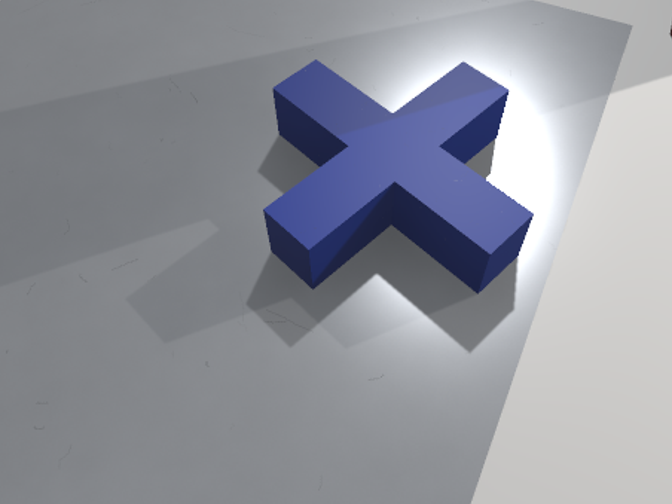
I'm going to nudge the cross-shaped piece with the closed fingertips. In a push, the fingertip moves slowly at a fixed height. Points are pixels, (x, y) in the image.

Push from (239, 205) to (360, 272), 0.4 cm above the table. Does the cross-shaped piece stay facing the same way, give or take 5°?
No.
